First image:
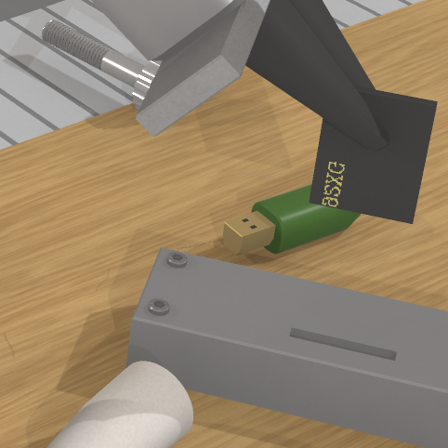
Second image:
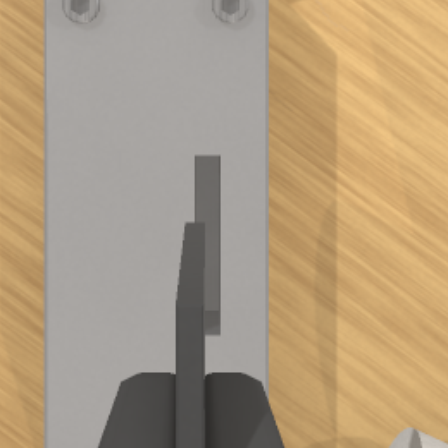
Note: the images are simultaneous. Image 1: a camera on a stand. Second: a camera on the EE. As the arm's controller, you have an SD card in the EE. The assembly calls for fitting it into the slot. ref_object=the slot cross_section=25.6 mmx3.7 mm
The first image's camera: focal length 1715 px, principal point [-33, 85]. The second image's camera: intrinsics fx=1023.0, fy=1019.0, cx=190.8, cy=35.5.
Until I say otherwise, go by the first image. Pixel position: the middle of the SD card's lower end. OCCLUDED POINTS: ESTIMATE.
[360, 211]
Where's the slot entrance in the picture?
[342, 344]
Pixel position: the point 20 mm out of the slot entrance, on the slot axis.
[355, 277]
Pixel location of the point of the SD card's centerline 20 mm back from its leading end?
[374, 138]
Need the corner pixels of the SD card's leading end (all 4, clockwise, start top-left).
[310, 198], [413, 219], [412, 224], [308, 203]
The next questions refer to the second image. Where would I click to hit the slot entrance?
[207, 245]
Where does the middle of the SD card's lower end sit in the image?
[195, 335]
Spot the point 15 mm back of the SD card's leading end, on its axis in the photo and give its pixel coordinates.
[193, 385]
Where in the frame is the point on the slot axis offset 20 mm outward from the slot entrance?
[209, 279]
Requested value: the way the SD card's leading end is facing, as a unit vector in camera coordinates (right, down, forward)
[0.02, -0.01, 1.00]
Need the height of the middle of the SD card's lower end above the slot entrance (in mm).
37.6 mm
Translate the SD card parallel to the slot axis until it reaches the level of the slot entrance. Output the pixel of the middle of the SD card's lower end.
[196, 257]
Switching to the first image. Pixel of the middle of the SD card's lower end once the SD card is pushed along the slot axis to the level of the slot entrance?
[336, 338]
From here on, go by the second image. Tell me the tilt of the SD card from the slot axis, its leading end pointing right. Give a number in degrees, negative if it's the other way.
0
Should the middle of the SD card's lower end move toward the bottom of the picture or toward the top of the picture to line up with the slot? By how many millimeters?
up, 1.8 mm
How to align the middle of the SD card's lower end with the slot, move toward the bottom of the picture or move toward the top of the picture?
up
